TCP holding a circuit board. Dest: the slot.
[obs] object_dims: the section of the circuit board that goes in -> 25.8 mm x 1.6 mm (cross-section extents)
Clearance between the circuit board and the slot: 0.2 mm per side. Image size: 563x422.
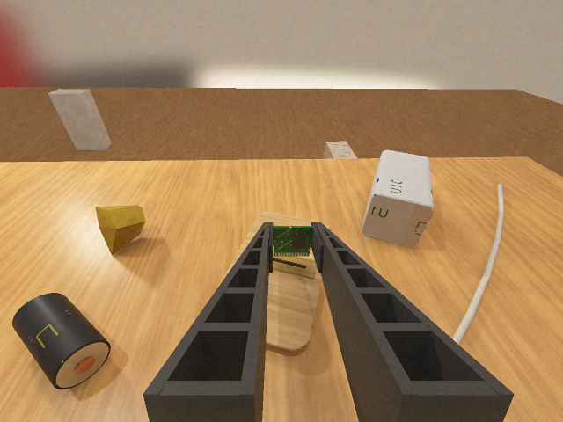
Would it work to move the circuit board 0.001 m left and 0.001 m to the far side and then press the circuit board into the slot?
Not yet. That move goes the wrong way. Tilt the circuit board's tail end 5 degrees to the far side, pivoting on its leading end. Roll it 17 degrees clockwise, as seen from its tail end. Shift the circuit board 0.001 m left and 0.001 m to the near side. Then guide it straight in.

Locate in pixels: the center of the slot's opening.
(288, 262)

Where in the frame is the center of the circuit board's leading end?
(291, 255)

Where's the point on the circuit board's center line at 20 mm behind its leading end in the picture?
(292, 237)

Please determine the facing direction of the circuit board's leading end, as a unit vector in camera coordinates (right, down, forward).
[0.00, 0.73, 0.69]

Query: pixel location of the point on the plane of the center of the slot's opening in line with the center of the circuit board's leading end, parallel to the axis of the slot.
(290, 261)
